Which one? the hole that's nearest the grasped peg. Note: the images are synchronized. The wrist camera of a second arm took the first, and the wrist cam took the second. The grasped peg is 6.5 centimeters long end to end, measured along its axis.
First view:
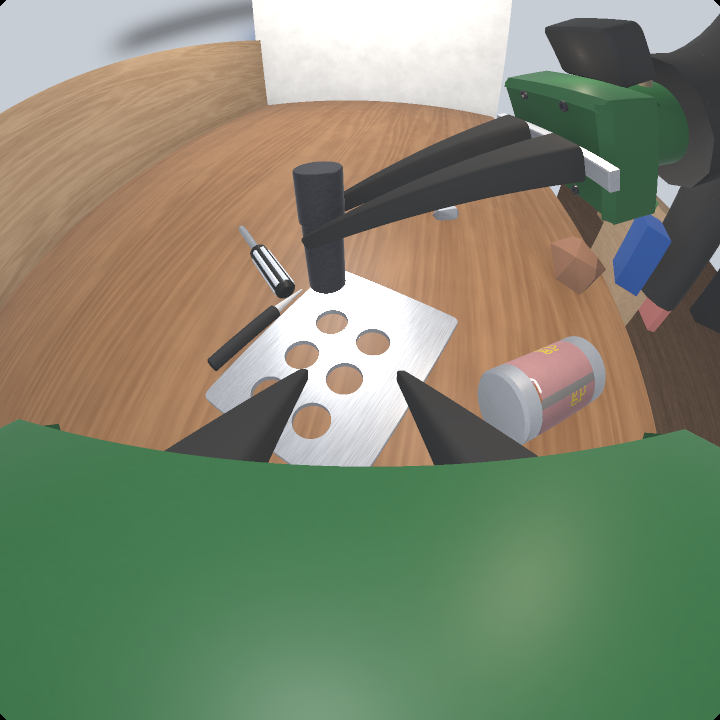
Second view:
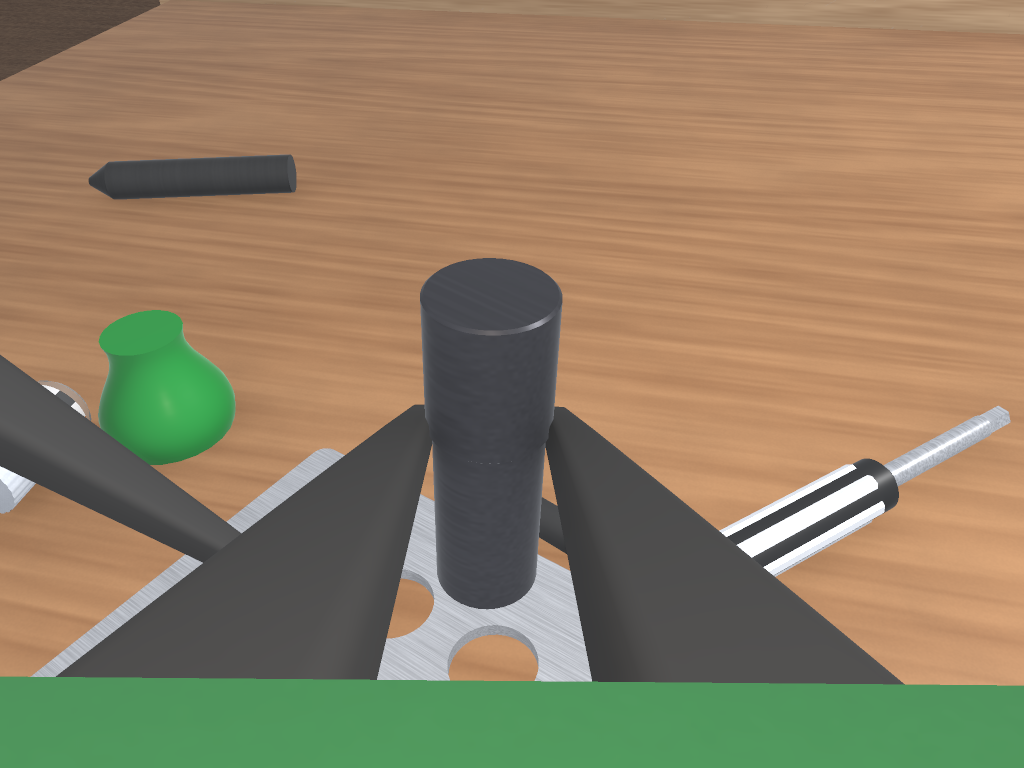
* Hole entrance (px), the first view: (331, 321)
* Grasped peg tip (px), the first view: (327, 284)
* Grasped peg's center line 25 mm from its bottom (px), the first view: (324, 244)
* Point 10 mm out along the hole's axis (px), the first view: (330, 310)
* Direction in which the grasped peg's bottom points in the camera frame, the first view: [0.01, 0.62, 0.78]
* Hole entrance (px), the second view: (493, 663)
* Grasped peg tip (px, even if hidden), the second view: (486, 573)
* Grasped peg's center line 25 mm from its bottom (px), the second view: (488, 482)
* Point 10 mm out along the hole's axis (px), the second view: (491, 635)
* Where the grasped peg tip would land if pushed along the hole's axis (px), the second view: (493, 663)
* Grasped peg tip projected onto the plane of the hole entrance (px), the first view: (331, 321)

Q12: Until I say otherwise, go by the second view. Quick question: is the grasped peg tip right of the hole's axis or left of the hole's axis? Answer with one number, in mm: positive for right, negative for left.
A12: 0.0

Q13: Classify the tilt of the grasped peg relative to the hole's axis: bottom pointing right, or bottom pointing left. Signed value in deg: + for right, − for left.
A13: -3

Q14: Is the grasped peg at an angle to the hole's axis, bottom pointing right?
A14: No

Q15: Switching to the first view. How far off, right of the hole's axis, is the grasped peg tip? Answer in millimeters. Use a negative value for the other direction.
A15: 0.0
